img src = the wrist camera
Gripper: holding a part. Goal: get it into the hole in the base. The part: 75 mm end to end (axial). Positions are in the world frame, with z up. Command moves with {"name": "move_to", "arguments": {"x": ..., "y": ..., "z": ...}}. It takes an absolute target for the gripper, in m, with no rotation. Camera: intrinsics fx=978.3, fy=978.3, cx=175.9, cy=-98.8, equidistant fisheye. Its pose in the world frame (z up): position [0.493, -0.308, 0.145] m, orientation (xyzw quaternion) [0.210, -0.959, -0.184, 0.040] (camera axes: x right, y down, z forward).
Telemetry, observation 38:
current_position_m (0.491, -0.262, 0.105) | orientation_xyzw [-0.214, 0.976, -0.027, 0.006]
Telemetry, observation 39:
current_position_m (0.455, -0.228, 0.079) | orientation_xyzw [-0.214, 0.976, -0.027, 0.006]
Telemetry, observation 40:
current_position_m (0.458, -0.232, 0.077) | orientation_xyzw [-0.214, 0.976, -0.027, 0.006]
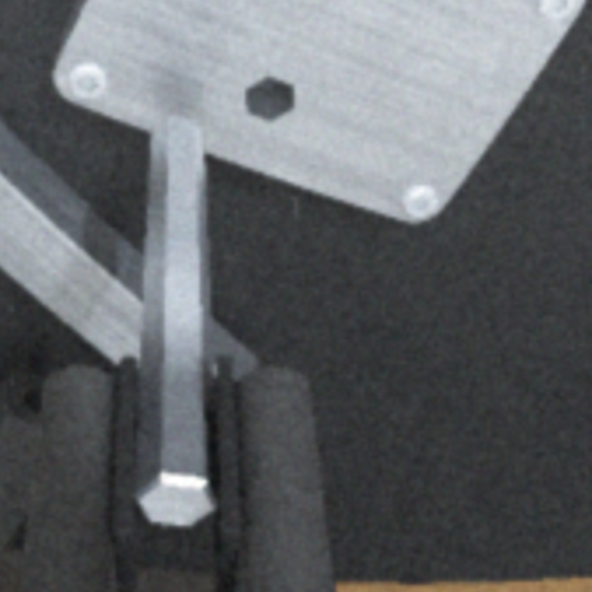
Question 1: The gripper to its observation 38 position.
{"name": "move_to", "arguments": {"x": 0.491, "y": -0.262, "z": 0.105}}
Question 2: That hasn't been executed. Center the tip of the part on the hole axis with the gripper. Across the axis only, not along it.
{"name": "move_to", "arguments": {"x": 0.446, "y": -0.241, "z": 0.077}}
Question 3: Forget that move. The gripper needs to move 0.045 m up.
{"name": "move_to", "arguments": {"x": 0.458, "y": -0.232, "z": 0.122}}
